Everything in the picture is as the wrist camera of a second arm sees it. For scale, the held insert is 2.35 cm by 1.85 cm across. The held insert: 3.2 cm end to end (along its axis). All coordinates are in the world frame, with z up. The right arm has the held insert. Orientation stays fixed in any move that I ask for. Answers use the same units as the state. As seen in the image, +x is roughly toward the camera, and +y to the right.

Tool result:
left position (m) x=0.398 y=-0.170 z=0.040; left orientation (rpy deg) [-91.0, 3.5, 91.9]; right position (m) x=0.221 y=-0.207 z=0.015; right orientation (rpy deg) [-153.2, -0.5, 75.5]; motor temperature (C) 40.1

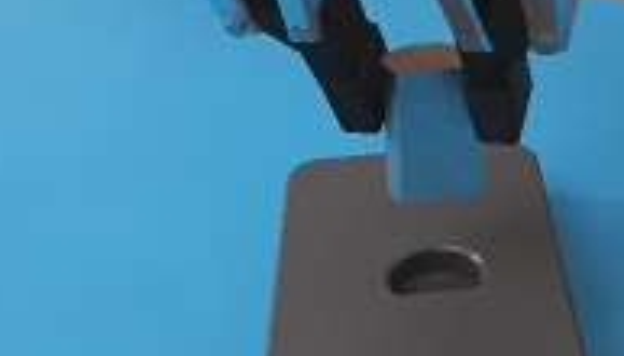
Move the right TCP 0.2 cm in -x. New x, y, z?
x=0.219 y=-0.207 z=0.015
